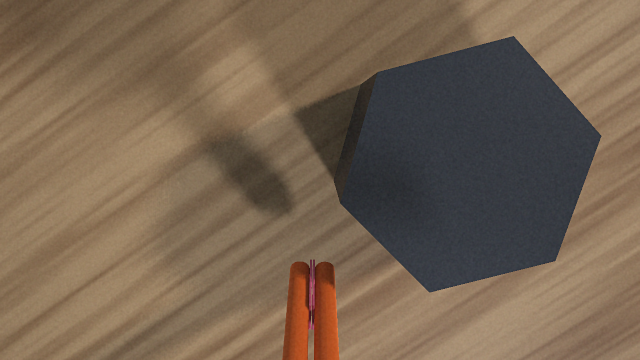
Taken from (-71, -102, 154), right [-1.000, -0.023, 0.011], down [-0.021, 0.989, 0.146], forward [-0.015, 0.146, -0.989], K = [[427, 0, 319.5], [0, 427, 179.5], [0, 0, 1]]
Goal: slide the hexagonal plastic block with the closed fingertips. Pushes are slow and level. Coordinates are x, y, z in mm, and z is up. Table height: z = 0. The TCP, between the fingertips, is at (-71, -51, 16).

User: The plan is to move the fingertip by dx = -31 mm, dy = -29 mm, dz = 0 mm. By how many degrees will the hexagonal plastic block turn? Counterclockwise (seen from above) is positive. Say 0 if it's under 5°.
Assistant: 0

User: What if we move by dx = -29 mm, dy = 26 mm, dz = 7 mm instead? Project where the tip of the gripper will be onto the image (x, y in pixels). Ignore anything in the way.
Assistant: (398, 356)

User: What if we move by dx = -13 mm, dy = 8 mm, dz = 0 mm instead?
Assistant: (348, 293)

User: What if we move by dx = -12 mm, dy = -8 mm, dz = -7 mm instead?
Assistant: (347, 242)

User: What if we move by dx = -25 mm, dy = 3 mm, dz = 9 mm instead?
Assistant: (390, 290)

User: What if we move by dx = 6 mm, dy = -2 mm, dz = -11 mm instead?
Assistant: (295, 255)

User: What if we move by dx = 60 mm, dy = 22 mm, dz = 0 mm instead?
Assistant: (136, 330)
